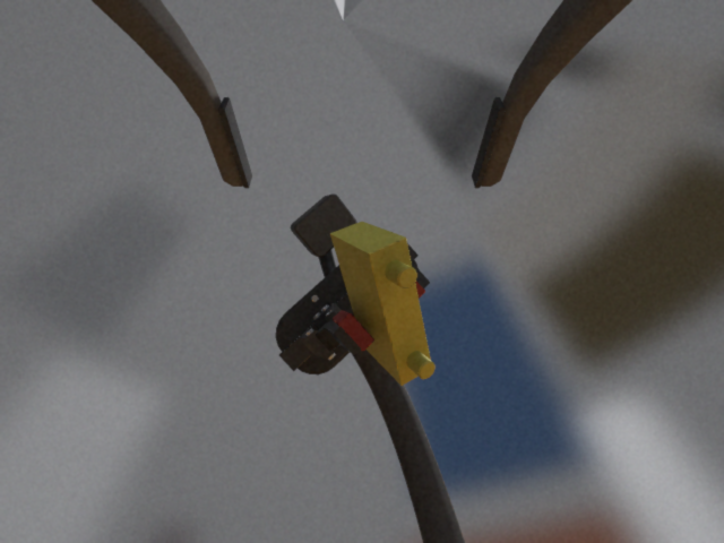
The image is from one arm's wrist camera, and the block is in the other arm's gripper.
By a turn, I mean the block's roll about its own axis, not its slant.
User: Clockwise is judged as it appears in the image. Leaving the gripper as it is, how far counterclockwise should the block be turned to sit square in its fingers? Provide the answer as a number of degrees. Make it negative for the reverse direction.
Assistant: +20

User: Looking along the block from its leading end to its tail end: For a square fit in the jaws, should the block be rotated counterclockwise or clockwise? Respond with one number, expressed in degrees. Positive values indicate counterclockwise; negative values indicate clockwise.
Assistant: +20

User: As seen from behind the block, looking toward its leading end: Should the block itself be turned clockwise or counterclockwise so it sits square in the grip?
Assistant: clockwise

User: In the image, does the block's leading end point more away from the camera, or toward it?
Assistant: toward

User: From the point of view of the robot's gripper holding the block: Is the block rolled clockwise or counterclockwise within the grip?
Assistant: counterclockwise
